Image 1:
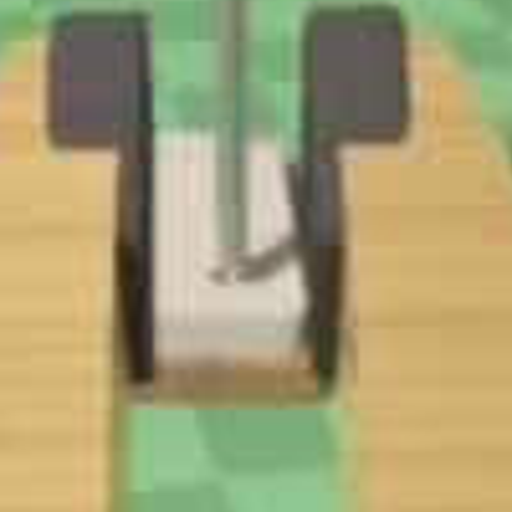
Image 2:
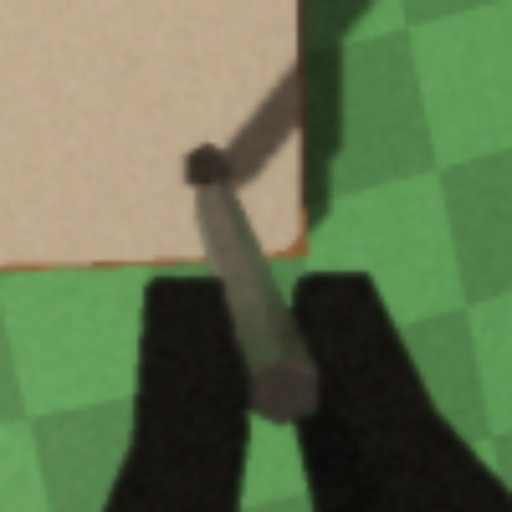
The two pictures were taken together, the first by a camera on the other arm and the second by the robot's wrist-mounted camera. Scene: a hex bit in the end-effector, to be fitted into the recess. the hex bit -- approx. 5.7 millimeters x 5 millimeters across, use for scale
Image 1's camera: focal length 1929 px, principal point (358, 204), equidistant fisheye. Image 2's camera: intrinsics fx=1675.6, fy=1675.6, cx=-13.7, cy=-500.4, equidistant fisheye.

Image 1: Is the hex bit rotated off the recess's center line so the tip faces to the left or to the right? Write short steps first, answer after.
Tip at (232, 258)
30 mm back along its center line: (231, 86)
If it were straight, that would be at (246, 85)
The difference has a component of 15.4 px to the left
At about 6.84 px/mm, that's 15.4 / 6.84 = 2.3 mm
Its tail end leans asin(2.3 / 30) = 4° that way, so its tip points to the right
So: right

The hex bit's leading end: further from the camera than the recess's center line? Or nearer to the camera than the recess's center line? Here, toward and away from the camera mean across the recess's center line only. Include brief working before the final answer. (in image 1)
Tip at (232, 258), recess at (229, 273)
Gap along the axis ≈ 5.2 mm
Pushed straight in, it lands at (230, 286)
Its miss has a component of 12.8 px nearer to the camera
Scale that way ≈ 3.51 px/mm
Offset = 12.8 / 3.51 = 3.6 mm
So: nearer

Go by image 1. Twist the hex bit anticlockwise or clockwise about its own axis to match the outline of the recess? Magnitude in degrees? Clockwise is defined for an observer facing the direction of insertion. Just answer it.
anticlockwise, 3°
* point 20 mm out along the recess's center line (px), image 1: (238, 163)
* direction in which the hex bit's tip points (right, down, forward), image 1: [-0.03, 0.85, 0.53]
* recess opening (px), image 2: (209, 167)
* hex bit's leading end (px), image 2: (215, 203)
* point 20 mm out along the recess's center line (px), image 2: (233, 192)
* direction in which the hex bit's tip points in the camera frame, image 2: [0.07, 0.24, 0.97]
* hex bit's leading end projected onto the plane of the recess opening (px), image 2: (209, 196)
